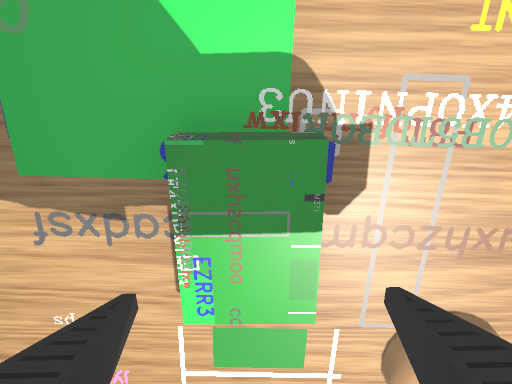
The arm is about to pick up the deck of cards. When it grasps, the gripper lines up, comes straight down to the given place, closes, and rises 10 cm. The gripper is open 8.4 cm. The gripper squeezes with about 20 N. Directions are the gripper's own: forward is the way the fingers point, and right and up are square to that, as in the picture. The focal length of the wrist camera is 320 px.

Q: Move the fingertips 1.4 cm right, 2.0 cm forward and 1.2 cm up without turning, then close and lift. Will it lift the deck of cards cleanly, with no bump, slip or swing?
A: No

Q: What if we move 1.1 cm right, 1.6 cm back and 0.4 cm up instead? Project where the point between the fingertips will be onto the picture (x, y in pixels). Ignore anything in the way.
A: [298, 321]

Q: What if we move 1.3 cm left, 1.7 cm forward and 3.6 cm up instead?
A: [219, 182]
